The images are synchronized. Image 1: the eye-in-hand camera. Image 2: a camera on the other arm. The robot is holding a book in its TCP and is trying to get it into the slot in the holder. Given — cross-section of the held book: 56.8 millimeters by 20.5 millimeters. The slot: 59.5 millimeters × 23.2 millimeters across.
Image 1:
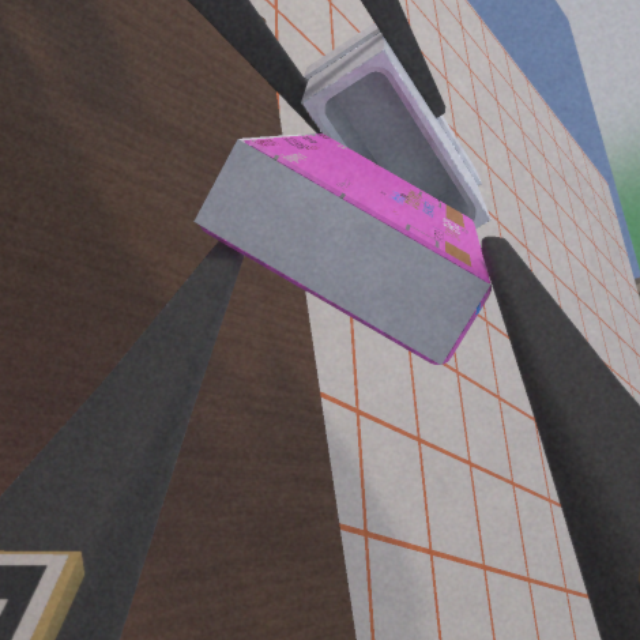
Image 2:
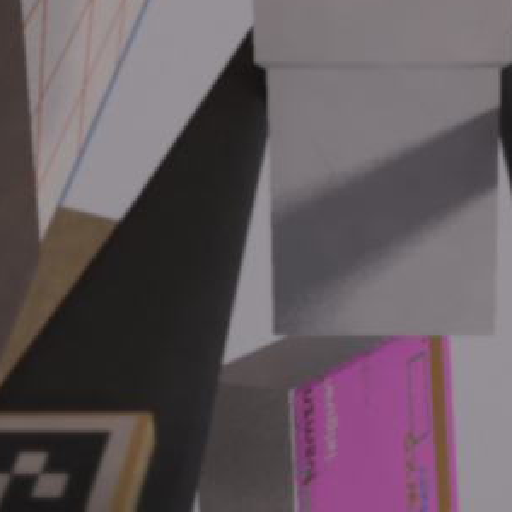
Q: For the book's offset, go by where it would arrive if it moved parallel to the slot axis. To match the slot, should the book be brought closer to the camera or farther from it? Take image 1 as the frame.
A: Closer
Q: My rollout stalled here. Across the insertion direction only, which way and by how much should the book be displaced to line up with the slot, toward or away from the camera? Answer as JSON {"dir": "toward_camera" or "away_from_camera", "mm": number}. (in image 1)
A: {"dir": "toward_camera", "mm": 7}
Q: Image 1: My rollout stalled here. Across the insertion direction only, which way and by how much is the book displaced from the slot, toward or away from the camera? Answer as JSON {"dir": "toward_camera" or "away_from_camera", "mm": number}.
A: {"dir": "away_from_camera", "mm": 7}
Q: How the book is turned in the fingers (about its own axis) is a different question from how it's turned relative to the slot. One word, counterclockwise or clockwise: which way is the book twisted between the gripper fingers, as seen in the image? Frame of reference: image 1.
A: clockwise
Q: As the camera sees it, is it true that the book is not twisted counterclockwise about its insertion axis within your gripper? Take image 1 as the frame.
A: Yes
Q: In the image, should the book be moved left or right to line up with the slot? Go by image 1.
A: Right
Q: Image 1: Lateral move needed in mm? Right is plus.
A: 7 mm
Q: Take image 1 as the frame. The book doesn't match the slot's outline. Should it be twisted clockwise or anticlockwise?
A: clockwise
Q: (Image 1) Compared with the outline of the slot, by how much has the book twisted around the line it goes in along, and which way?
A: Anticlockwise, 28.3°.
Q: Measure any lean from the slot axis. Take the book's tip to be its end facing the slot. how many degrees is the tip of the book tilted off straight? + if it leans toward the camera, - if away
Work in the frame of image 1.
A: -14.4°
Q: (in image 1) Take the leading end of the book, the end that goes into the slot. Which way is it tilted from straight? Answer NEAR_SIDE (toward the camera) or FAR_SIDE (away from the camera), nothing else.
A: FAR_SIDE
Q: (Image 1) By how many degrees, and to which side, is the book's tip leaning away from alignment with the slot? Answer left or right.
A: 4.1 degrees, right
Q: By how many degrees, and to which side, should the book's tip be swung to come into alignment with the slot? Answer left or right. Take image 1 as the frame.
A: 4.1 degrees, left
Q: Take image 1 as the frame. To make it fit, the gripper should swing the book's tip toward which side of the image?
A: Left
